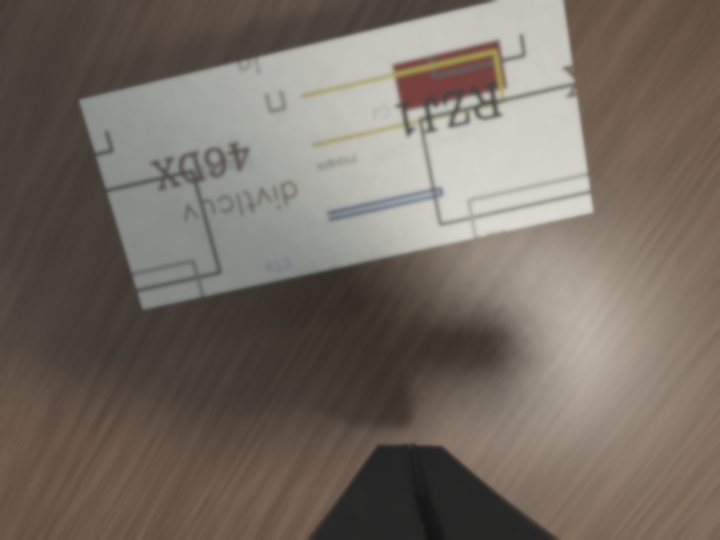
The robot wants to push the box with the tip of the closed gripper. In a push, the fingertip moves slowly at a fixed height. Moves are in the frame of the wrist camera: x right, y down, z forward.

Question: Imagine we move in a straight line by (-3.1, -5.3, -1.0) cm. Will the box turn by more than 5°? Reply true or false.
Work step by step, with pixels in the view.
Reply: The push goes from (409, 457) to (248, 188).
In the view, it goes mostly up.
The center of mass is at (342, 157).
The push's line passes left of the center of mass.
Pushing up, left of the center of mass, turns it clockwise.
Answer: true

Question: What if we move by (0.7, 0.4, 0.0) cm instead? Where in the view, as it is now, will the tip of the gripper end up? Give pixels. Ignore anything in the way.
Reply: (442, 479)
